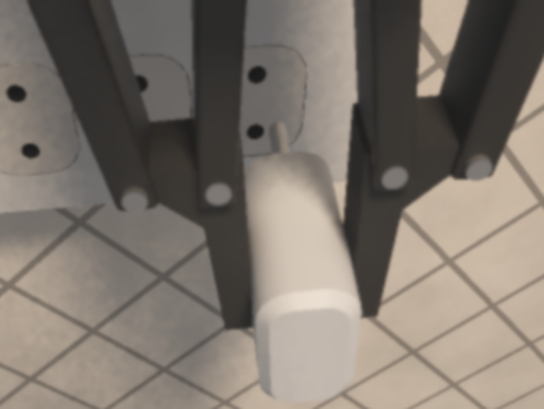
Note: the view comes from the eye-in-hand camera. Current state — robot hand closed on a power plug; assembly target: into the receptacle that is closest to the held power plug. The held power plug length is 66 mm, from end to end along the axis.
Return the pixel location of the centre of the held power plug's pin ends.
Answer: (277, 159)
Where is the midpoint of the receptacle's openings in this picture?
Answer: (256, 104)
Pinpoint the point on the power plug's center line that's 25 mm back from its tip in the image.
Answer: (287, 225)
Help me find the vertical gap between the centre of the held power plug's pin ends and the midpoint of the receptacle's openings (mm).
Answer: 36.7
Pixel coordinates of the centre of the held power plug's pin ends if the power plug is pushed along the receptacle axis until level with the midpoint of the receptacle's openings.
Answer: (255, 79)
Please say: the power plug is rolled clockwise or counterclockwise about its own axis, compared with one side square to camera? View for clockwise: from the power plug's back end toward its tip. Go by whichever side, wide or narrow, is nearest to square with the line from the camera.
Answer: clockwise
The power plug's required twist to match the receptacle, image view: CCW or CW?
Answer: CW
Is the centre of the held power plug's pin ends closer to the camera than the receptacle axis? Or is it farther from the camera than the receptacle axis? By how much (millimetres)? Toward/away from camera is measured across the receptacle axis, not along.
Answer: 8.0 mm closer
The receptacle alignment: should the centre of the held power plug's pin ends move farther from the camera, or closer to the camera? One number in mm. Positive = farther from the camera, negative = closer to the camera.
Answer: +8.0
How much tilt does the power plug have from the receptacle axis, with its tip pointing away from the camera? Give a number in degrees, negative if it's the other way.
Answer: +1
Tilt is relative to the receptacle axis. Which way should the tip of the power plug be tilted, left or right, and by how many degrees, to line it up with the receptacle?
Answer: Left, 4 degrees
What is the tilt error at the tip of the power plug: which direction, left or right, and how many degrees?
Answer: Right, 4°
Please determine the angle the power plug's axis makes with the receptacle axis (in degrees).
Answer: 4
